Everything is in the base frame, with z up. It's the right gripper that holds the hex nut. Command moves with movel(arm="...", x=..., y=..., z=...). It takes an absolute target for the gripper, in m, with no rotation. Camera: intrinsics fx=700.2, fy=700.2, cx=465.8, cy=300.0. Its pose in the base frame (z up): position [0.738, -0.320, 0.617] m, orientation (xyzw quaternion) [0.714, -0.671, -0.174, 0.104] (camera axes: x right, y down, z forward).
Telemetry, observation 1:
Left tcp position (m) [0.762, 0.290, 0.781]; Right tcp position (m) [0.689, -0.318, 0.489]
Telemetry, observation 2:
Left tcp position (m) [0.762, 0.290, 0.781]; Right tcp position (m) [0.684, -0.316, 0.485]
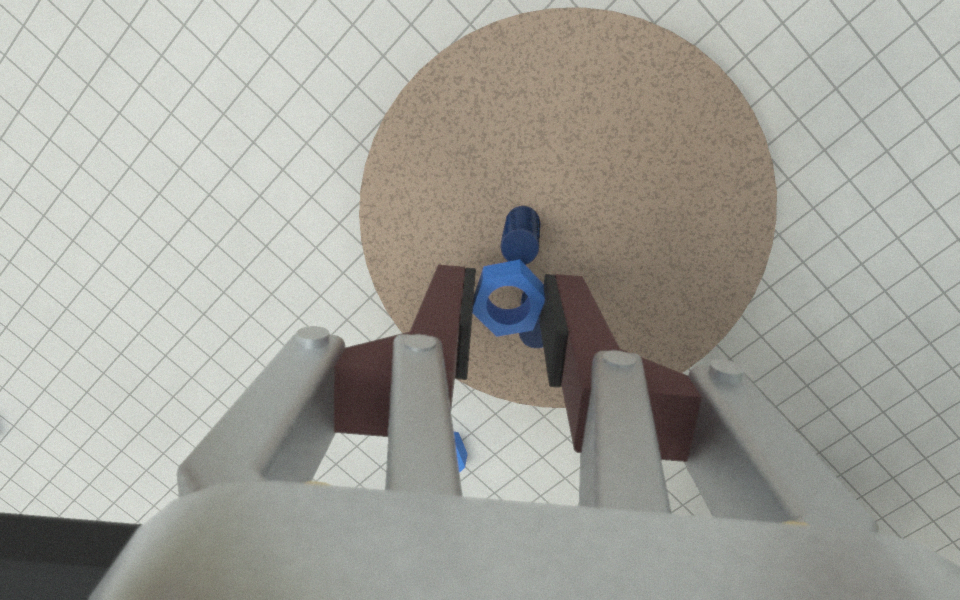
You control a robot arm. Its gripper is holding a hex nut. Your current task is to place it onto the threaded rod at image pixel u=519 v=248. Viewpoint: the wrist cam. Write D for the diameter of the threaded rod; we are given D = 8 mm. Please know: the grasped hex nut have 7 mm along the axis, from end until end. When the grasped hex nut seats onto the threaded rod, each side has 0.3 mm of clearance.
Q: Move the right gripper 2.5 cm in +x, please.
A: movel(arm="right", x=0.709, y=-0.316, z=0.485)
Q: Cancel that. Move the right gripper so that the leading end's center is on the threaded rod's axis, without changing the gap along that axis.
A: movel(arm="right", x=0.693, y=-0.318, z=0.485)
